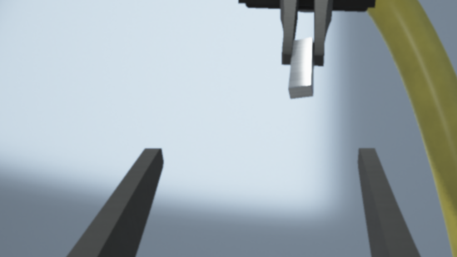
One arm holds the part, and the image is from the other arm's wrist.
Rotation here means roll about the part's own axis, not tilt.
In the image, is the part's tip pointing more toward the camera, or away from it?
Toward
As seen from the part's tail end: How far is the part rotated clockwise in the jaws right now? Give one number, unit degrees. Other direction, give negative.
+11
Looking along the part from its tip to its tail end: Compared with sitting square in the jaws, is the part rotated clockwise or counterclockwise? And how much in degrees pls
11° counterclockwise
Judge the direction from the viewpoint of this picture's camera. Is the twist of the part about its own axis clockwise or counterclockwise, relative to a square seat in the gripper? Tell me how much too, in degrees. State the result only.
11° counterclockwise
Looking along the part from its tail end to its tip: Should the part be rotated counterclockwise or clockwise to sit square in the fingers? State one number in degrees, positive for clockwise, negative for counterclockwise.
-11
